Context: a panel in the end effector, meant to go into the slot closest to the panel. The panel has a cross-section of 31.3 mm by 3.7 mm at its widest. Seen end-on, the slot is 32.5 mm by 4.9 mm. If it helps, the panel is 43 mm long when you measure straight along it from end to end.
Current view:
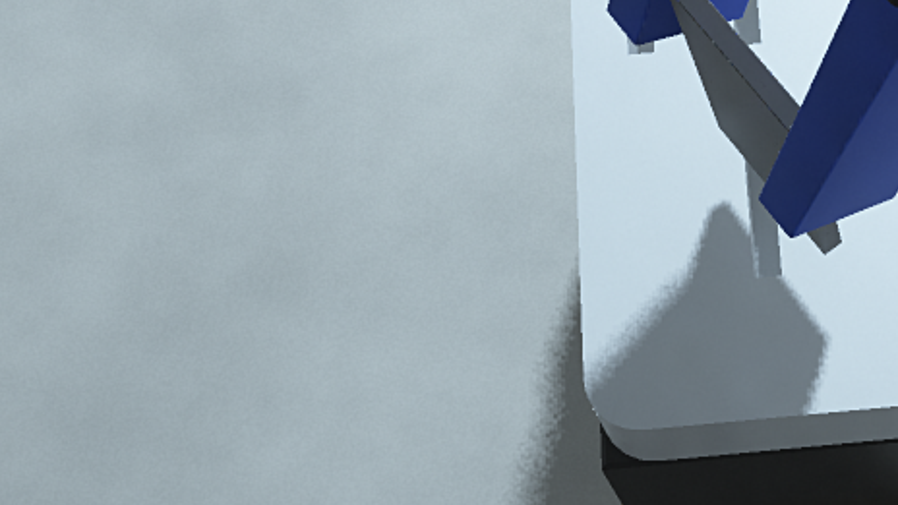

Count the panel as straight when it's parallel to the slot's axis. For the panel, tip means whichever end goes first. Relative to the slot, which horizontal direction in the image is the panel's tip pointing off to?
Right

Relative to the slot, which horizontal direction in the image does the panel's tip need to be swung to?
Left

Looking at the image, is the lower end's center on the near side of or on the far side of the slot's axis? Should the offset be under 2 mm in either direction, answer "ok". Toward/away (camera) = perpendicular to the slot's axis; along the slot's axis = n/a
Near side

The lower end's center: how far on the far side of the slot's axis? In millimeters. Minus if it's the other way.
-4

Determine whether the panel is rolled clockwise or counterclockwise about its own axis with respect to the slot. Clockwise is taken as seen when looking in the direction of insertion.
Counterclockwise

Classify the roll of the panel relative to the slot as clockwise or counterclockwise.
Counterclockwise
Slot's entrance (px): [761, 194]
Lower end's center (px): [779, 184]
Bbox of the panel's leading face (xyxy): [719, 115, 842, 255]
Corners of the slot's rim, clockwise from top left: [740, 116], [767, 113], [782, 275], [754, 278]
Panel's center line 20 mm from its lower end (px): [760, 127]
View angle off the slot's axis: 28°
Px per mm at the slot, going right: 5.6
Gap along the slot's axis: 11 mm
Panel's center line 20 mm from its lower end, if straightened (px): [773, 124]
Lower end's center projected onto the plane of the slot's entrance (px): [782, 212]
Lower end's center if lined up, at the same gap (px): [757, 165]
